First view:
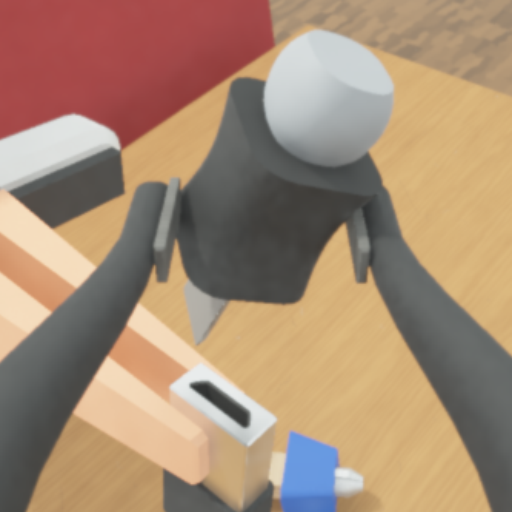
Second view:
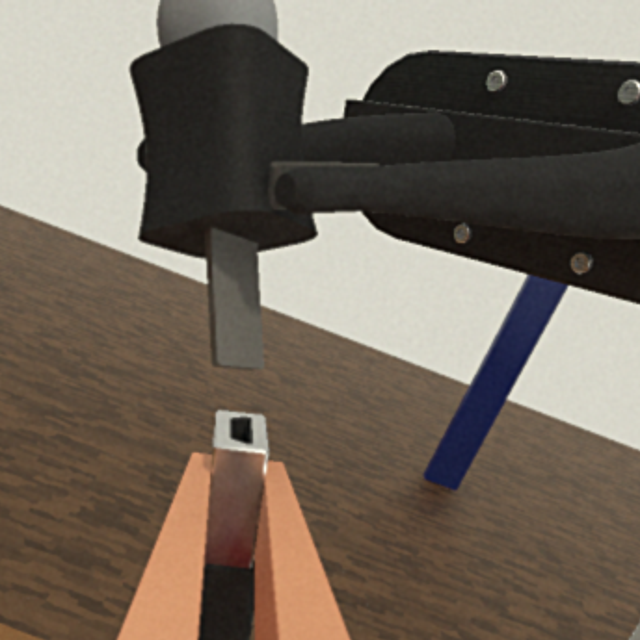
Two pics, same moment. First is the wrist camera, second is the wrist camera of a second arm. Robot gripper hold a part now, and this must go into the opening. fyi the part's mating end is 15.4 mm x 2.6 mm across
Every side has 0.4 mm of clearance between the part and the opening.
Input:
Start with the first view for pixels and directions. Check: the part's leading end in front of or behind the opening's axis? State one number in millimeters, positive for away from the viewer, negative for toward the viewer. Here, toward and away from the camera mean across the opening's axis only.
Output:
+10

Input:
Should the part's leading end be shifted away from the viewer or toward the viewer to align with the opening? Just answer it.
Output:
toward

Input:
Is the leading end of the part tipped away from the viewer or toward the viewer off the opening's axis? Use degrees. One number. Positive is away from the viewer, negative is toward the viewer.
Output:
+6

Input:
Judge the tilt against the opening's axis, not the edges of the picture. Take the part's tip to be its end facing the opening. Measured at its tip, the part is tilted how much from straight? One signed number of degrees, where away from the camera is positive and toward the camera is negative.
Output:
+6°

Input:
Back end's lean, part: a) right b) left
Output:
a

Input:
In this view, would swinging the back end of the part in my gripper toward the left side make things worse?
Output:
No

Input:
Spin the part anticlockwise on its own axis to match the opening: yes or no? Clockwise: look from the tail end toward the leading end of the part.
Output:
yes

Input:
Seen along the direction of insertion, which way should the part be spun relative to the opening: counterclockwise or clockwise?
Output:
It should be spun counterclockwise.
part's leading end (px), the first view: (194, 317)
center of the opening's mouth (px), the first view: (222, 401)
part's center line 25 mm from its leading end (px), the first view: (242, 238)
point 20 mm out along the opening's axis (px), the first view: (226, 333)
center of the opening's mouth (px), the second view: (241, 429)
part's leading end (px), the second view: (236, 367)
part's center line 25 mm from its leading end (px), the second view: (228, 225)
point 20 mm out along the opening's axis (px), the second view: (254, 327)
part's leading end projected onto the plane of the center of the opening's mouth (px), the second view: (226, 447)
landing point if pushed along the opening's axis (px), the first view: (193, 365)
